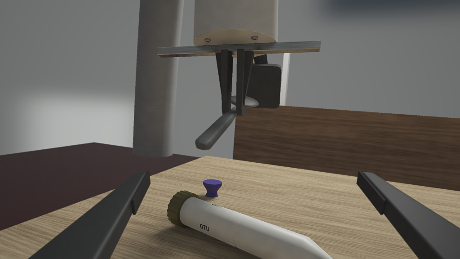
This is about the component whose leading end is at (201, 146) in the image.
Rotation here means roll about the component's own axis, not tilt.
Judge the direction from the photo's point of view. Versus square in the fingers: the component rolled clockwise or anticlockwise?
clockwise
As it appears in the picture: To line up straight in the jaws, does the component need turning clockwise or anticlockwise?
anticlockwise
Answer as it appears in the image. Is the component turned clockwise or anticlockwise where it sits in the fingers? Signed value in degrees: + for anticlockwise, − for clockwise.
-13.3
